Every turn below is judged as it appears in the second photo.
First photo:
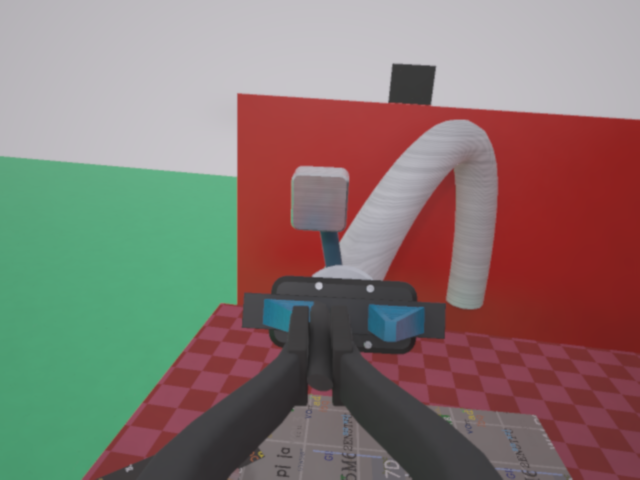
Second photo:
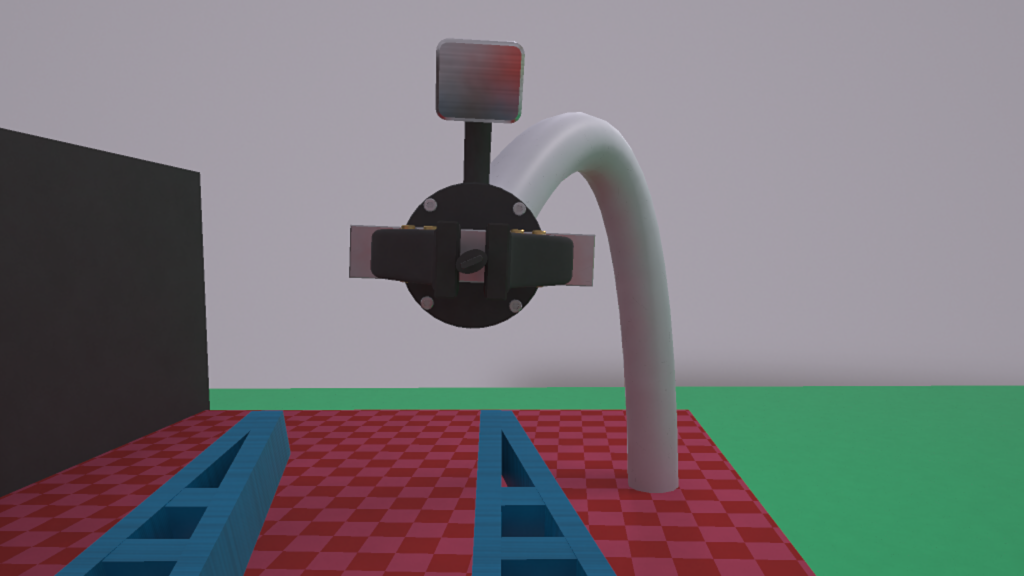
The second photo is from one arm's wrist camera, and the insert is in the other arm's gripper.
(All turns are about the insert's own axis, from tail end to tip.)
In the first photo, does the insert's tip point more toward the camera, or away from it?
away
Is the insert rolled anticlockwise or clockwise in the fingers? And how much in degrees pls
anticlockwise, 25.1 deg
